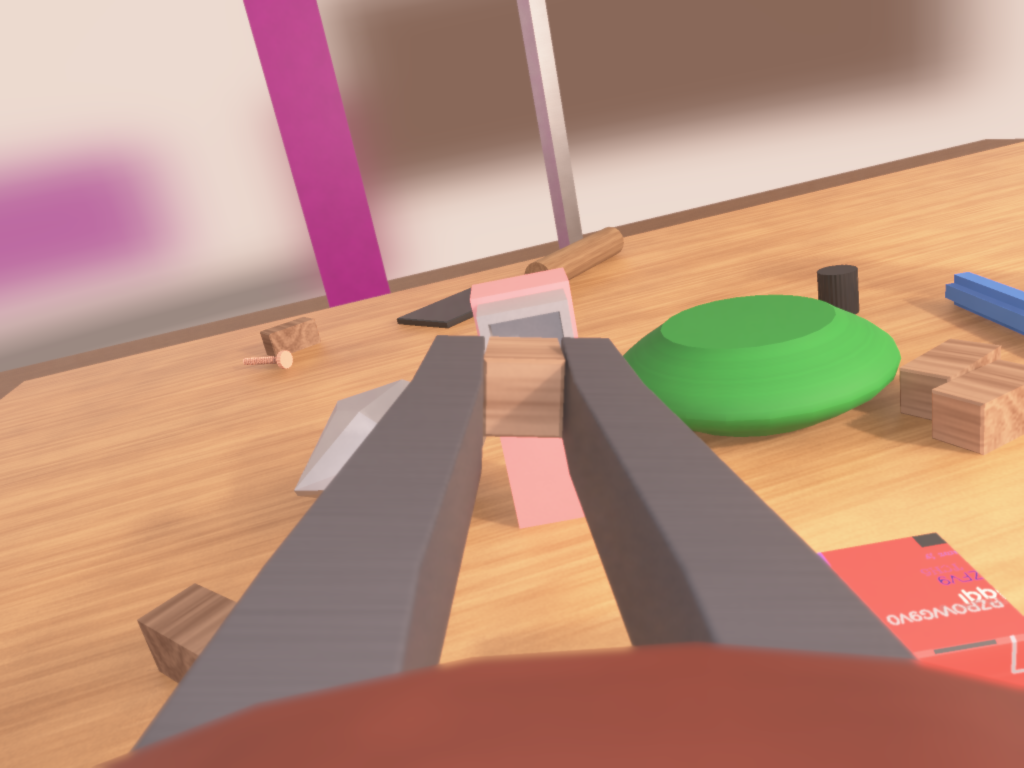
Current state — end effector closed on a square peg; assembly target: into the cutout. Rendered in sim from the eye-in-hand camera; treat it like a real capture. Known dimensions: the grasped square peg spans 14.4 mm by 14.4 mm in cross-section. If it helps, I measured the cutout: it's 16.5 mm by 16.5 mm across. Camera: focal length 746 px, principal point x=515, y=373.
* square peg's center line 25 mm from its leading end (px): x=523, y=395
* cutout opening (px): x=530, y=351
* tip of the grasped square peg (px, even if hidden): x=522, y=370
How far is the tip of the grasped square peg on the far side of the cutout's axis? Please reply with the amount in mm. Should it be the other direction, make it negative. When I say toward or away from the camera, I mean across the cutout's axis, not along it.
0
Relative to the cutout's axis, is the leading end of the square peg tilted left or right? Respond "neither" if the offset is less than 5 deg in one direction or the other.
neither
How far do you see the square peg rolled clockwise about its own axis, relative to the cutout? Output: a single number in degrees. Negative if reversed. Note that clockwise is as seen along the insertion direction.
+12
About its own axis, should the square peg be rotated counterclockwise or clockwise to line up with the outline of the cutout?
counterclockwise
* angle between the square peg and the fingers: 9 deg
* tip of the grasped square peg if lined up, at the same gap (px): x=532, y=367
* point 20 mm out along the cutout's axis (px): x=534, y=381
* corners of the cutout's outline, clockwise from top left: x=488, y=324, x=559, y=311, x=571, y=378, x=502, y=391
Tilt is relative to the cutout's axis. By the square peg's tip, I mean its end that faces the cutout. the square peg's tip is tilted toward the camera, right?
no
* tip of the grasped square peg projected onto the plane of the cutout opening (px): x=521, y=354
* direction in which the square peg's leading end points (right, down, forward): [0.01, -0.19, 0.98]
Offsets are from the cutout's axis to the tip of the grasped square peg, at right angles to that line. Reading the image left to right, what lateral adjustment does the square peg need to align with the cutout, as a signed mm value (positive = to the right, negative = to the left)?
+2 mm
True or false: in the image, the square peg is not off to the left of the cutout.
False
